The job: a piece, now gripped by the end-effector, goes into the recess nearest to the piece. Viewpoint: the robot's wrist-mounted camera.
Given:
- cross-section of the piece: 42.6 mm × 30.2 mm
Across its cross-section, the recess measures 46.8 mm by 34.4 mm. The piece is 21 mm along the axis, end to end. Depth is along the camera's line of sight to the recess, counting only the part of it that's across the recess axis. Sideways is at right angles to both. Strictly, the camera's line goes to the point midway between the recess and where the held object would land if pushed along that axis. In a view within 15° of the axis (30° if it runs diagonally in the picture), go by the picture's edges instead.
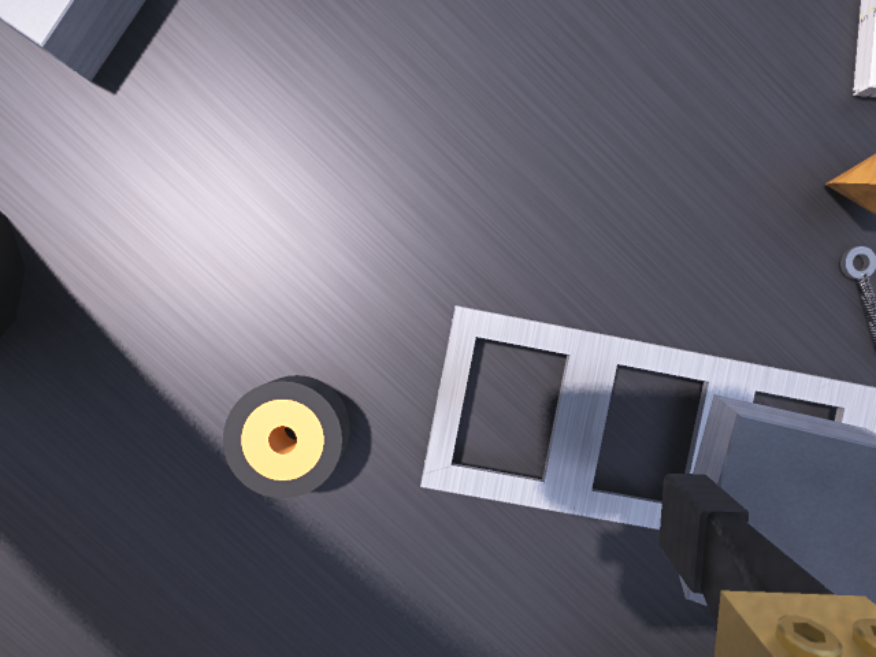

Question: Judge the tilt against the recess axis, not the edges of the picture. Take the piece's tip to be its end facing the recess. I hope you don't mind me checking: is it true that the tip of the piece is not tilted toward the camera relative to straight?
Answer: Yes
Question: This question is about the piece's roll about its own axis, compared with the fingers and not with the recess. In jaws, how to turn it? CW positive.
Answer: -11°
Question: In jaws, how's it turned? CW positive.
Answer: +11°
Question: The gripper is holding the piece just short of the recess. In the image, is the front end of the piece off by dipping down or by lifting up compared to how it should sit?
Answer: up
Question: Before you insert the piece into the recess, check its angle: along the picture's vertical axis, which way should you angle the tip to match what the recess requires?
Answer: Down
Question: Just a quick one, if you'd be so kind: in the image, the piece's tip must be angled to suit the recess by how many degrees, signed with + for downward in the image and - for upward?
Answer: +12°
